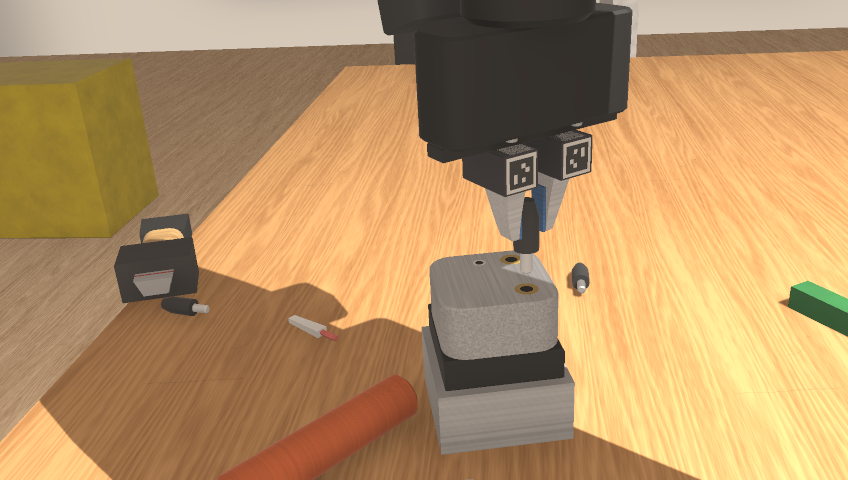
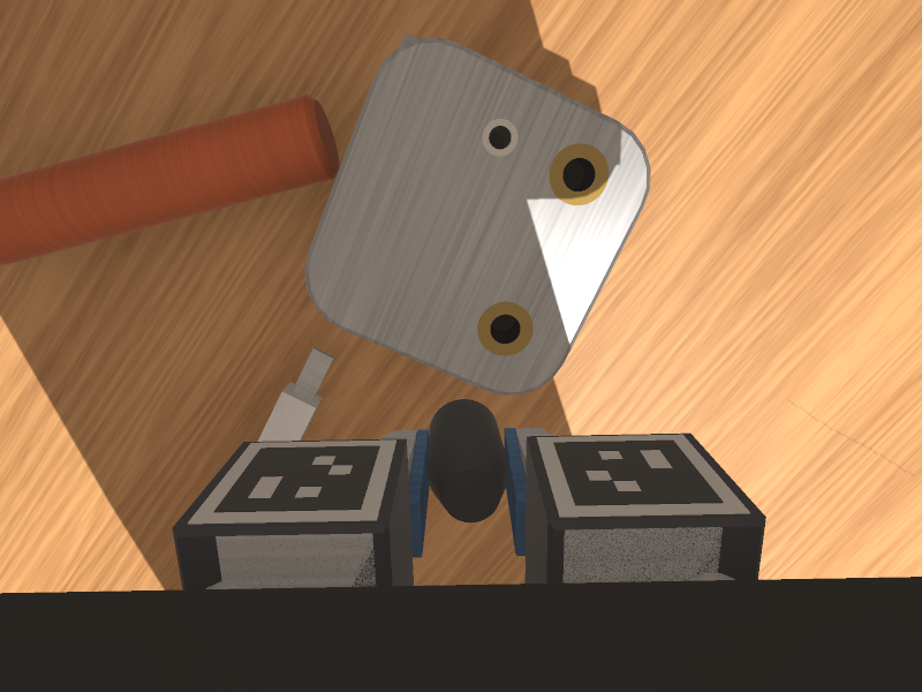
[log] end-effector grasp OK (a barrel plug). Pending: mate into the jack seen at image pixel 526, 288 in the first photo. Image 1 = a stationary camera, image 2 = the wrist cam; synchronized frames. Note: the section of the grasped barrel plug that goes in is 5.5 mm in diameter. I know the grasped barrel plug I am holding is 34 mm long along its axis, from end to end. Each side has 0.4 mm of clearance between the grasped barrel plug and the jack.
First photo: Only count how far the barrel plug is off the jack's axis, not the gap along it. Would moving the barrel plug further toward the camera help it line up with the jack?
No
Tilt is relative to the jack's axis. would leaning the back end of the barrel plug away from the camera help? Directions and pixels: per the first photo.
no
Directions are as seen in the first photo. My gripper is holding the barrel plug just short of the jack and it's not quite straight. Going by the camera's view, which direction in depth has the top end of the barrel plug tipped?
Away from the camera
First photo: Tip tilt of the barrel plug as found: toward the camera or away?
As found, the tip is tilted 4° toward the camera.
